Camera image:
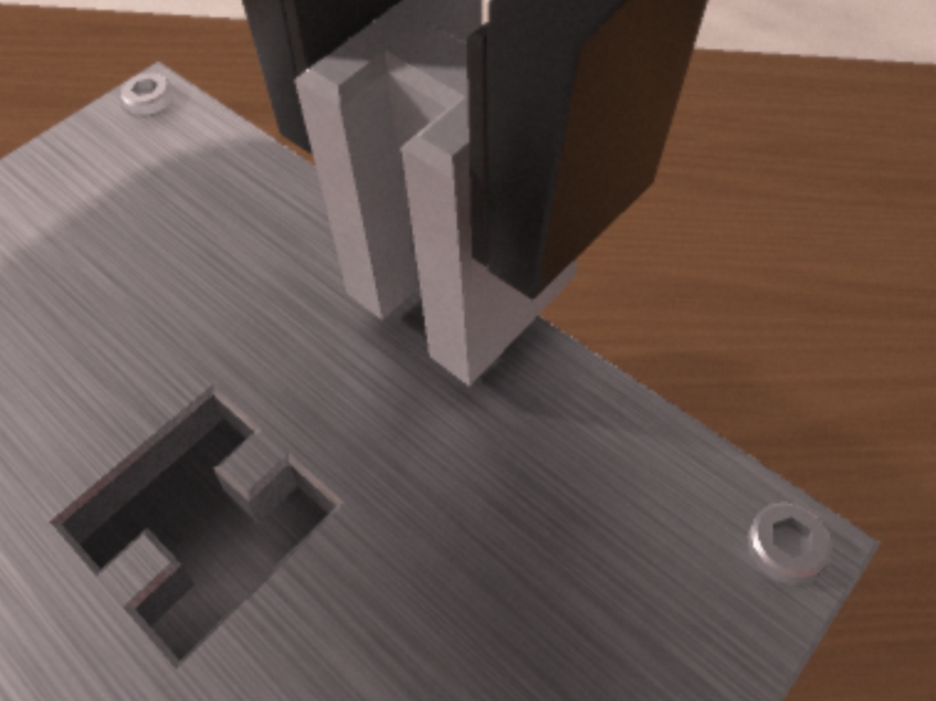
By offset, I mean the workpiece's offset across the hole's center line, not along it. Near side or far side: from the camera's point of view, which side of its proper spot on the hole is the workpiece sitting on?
Far side
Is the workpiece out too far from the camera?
Yes
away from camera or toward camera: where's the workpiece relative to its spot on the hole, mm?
away from camera, 14.0 mm
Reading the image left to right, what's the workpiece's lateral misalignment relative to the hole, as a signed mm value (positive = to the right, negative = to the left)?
+28.4 mm
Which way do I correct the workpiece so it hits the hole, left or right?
left
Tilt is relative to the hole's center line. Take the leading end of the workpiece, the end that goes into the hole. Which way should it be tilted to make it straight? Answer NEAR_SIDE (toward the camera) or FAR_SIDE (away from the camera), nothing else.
NEAR_SIDE
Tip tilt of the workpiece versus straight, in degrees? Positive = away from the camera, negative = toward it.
+3°
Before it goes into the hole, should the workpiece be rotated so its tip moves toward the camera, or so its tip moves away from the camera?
It should be rotated so its tip moves toward the camera.
